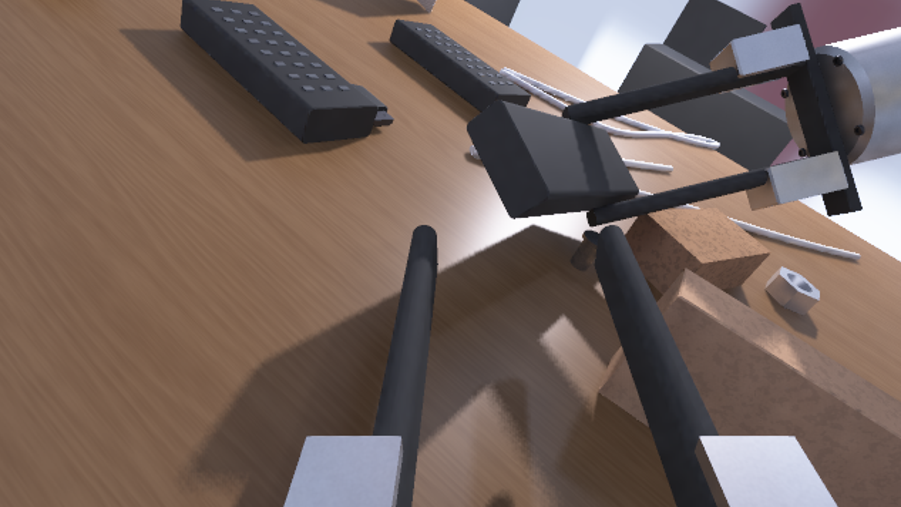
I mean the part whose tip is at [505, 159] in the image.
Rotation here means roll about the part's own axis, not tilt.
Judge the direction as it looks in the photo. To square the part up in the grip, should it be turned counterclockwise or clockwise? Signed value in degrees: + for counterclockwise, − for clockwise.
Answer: -13
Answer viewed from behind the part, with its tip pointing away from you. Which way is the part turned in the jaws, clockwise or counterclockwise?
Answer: clockwise
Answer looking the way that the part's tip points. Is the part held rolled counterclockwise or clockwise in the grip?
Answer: clockwise
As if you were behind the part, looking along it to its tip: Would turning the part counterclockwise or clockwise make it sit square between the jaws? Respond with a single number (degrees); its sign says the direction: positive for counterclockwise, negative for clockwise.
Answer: +13
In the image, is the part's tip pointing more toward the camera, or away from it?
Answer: toward
